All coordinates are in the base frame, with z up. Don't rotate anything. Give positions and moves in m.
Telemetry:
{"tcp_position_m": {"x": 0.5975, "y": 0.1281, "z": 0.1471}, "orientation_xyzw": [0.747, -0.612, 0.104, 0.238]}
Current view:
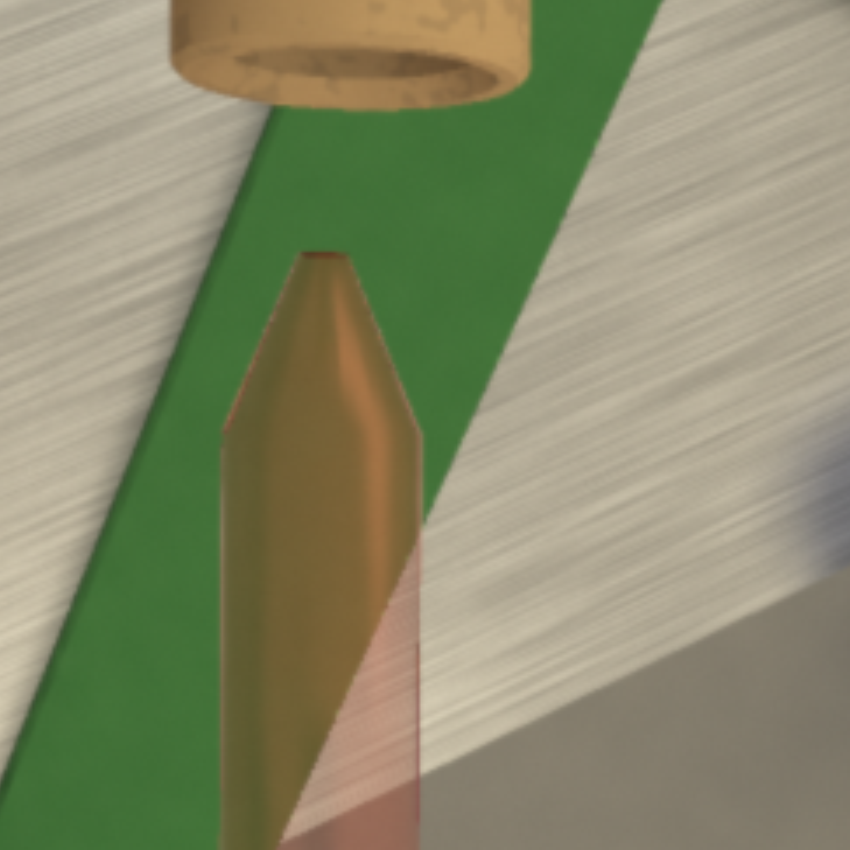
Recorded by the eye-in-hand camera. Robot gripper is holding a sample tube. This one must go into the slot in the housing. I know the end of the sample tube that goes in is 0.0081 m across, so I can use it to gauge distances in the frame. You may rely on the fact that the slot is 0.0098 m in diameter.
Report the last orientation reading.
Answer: [0.747, -0.612, 0.104, 0.238]
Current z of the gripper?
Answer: 0.1471
